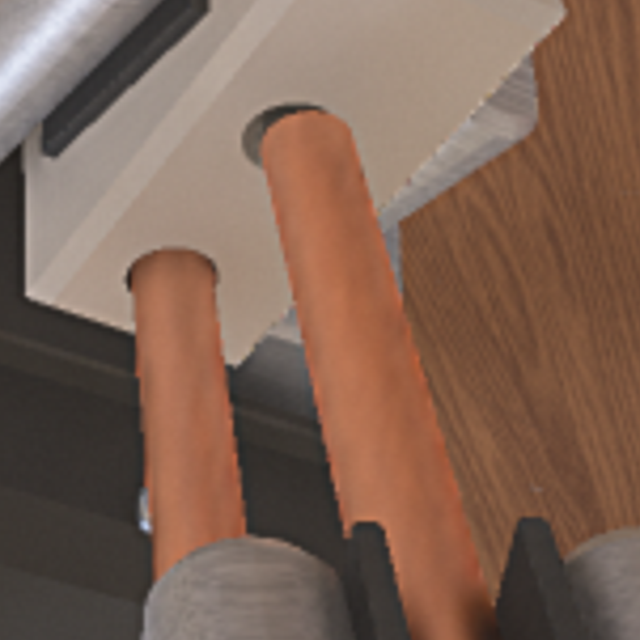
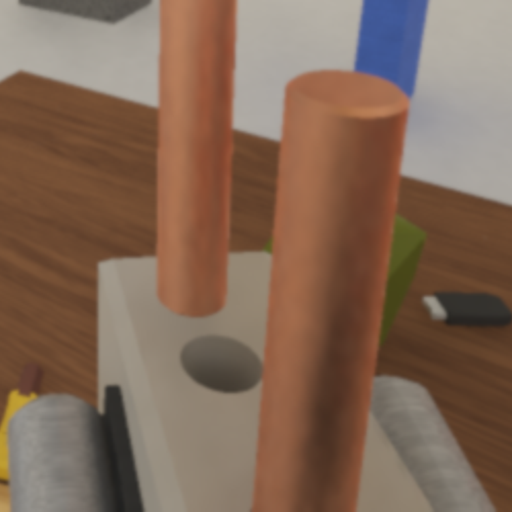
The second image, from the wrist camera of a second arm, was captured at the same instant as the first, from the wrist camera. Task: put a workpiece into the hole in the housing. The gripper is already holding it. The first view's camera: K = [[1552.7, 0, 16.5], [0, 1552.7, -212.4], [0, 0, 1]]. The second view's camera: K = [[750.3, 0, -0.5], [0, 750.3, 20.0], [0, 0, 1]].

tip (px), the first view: (306, 141)
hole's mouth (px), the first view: (291, 139)
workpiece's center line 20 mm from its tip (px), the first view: (368, 383)
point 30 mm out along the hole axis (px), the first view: (369, 527)
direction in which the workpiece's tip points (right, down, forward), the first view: [-0.02, -0.51, 0.86]
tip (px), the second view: (191, 298)
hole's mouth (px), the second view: (221, 362)
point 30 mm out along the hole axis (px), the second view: (238, 57)
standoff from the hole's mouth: 4.3 mm
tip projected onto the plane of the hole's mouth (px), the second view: (189, 335)
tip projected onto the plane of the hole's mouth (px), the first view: (296, 98)

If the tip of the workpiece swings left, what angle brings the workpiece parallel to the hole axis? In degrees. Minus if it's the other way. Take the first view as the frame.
-2

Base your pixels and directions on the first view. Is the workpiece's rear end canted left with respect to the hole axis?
no

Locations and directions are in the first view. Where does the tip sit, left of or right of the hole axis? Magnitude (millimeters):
1.0 mm right

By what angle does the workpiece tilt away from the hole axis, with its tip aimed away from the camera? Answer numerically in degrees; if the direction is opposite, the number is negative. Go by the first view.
2

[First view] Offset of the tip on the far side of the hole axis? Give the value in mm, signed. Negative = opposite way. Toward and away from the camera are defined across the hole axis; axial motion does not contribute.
-4.1

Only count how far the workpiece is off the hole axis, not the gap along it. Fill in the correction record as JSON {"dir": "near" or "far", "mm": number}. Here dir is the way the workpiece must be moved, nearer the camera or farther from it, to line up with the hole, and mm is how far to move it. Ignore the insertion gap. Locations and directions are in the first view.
{"dir": "far", "mm": 4.1}
